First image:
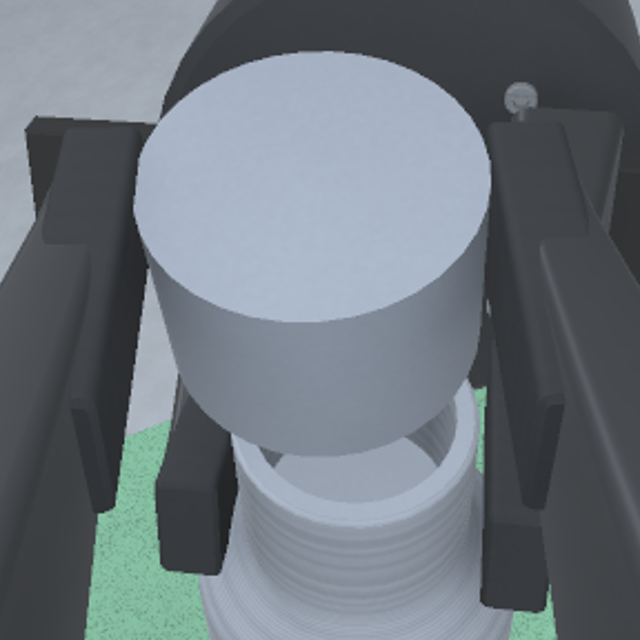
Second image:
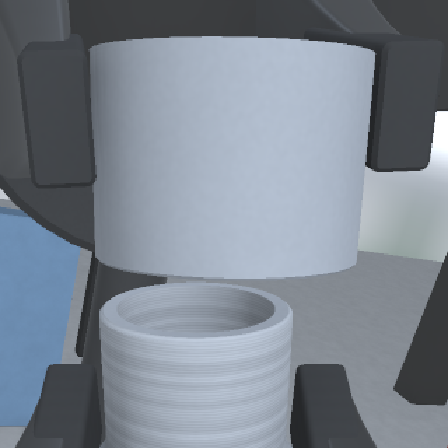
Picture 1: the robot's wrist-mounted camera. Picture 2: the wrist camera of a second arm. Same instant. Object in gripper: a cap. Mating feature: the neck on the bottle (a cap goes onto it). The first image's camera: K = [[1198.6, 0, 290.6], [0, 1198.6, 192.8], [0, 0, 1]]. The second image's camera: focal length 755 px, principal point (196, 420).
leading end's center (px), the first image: (324, 319)
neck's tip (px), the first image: (354, 412)
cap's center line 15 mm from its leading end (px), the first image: (314, 223)
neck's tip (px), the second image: (195, 307)
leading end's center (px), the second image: (225, 258)
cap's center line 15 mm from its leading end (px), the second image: (229, 120)
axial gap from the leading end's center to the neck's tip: 8 mm
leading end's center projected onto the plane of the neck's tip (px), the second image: (224, 319)
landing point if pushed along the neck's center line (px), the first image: (326, 366)

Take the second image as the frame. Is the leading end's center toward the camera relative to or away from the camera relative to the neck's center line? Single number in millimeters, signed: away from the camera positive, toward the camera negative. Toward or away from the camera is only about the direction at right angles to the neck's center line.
-5

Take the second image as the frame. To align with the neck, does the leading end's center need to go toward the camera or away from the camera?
away

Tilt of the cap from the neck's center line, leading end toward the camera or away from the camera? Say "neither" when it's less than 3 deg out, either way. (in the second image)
toward

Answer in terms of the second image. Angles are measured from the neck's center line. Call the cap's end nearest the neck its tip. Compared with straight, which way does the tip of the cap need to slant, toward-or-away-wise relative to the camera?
Away from the camera

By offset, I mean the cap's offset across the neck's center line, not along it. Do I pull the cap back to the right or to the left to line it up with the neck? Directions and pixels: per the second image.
left

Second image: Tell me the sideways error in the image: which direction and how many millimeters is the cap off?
Right, 4 mm

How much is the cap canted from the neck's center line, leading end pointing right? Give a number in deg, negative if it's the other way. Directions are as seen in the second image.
-1

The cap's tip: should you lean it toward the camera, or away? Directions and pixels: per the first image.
toward

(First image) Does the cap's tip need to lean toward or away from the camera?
It needs to lean toward the camera.
